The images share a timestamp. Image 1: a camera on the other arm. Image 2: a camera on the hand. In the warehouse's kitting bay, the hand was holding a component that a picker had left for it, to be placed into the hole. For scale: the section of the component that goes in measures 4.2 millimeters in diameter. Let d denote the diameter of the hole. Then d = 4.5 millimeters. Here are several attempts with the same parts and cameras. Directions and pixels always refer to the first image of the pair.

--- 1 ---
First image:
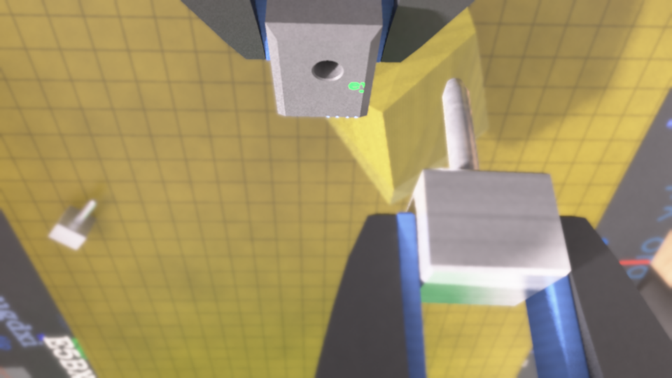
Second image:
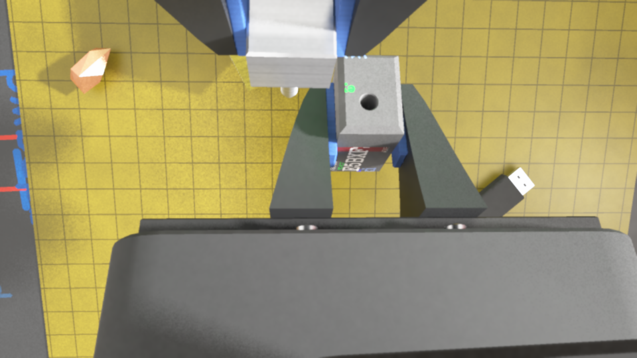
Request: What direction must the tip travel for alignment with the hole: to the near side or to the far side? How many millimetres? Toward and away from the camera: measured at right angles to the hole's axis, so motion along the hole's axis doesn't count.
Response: 6 mm to the near side

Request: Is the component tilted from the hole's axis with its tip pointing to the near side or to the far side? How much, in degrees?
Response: 2° to the far side

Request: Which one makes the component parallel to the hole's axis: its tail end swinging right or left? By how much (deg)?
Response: 1° right

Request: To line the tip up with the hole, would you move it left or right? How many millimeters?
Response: 20 mm left

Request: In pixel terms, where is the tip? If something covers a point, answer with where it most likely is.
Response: [454, 82]

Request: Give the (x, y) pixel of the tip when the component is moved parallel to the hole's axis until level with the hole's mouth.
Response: [454, 81]

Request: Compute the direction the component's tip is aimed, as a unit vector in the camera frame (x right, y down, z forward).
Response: [0.03, -0.89, 0.45]

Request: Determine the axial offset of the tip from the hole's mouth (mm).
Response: 0

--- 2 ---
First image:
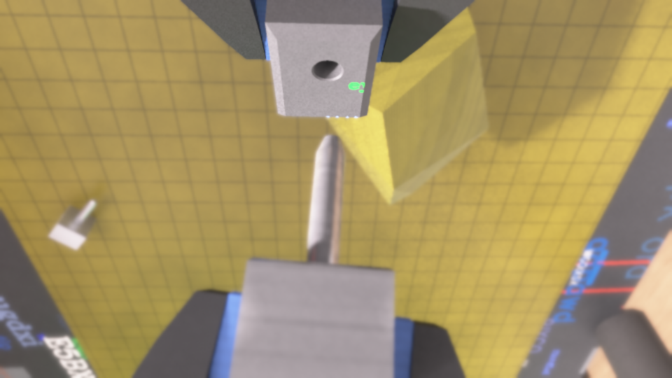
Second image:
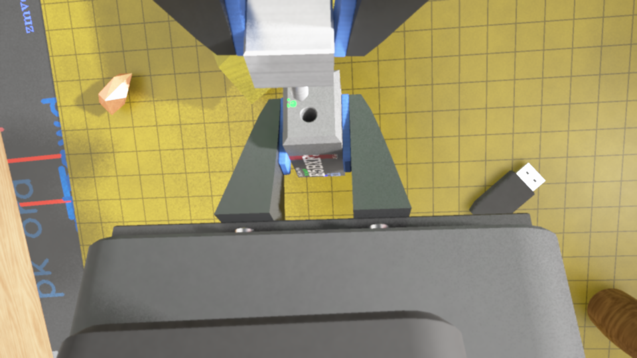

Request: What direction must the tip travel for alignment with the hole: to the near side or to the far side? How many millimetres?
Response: 1 mm to the far side

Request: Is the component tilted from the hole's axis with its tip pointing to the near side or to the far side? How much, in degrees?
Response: 0°

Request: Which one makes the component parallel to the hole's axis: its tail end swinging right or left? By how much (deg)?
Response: 4° right

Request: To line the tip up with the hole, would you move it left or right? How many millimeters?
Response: 1 mm left

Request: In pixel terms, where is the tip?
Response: [332, 139]

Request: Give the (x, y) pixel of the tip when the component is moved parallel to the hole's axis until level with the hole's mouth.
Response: [332, 68]

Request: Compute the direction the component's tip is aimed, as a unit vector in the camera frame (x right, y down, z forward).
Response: [0.07, -0.90, 0.42]

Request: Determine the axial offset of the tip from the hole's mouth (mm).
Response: 13

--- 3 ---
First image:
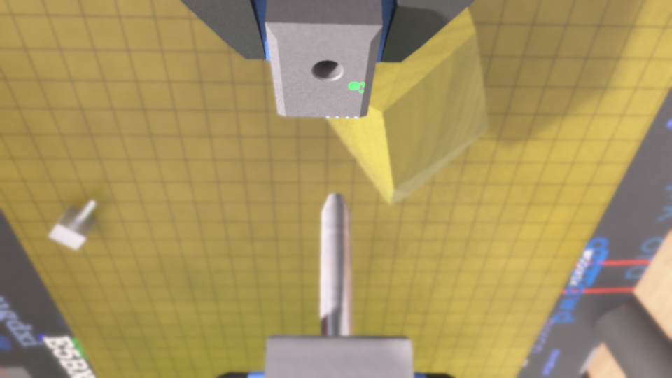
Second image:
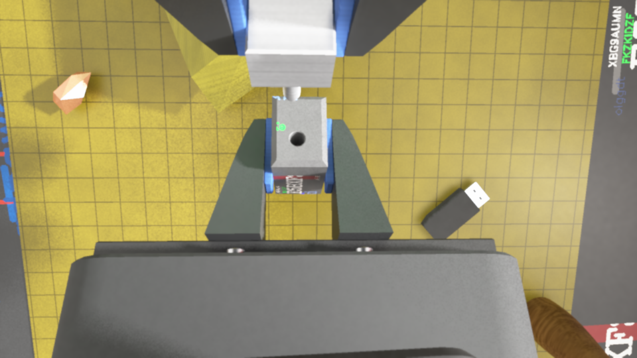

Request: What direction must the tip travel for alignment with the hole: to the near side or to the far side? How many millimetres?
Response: 4 mm to the near side

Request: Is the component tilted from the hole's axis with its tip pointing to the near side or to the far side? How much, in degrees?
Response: 0°

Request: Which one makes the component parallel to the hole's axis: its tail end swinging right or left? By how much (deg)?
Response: 0°

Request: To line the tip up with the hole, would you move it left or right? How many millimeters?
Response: 1 mm left

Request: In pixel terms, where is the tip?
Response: [336, 196]

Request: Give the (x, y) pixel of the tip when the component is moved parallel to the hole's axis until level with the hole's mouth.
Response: [336, 86]

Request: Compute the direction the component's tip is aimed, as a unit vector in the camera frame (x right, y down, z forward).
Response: [0.00, -0.91, 0.42]

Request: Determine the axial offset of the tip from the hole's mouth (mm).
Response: 20

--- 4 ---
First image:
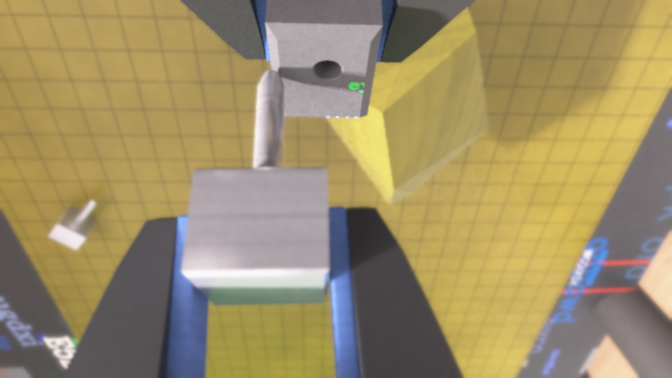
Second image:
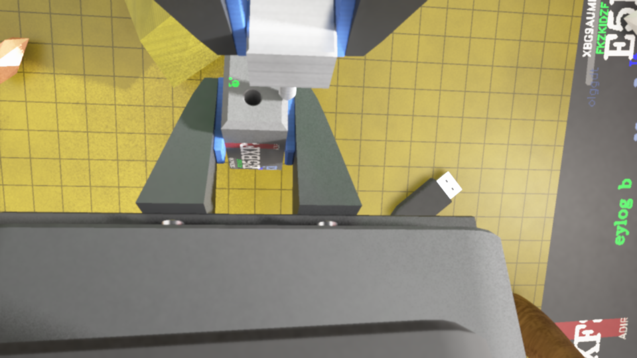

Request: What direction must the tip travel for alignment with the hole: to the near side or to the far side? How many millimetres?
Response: 1 mm to the near side

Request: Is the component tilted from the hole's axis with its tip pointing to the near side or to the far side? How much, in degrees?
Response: 1° to the far side

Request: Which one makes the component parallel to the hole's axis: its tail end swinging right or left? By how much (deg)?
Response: 2° left

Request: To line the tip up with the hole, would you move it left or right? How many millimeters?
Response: 9 mm right

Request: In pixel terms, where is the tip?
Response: [272, 75]

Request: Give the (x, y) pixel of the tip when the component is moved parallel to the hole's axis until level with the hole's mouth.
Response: [272, 71]

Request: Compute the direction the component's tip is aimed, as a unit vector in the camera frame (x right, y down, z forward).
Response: [-0.03, -0.90, 0.43]

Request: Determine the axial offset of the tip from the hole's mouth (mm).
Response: 1

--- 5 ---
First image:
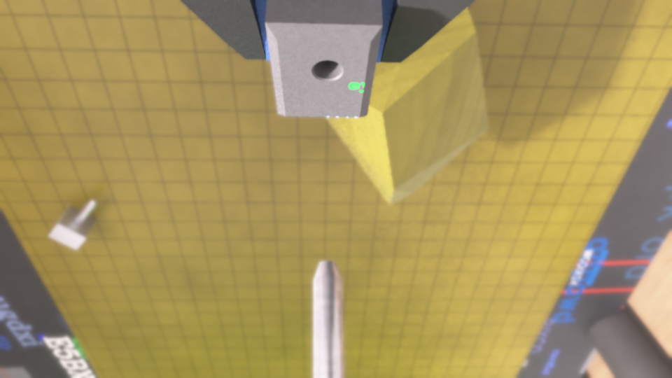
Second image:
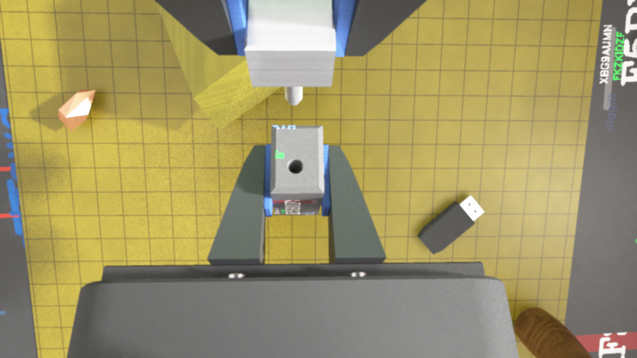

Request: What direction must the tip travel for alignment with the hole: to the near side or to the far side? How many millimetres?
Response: 8 mm to the near side

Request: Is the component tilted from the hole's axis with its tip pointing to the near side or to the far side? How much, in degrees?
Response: 2° to the near side

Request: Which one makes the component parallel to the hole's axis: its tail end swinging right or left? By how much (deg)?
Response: 1° left

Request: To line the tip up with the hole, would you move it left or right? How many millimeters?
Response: 0 mm

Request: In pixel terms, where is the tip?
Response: [327, 262]

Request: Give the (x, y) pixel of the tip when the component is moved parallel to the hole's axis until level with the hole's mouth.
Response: [329, 102]

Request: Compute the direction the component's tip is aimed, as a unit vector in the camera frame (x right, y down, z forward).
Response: [-0.02, -0.93, 0.38]

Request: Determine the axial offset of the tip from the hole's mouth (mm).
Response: 28
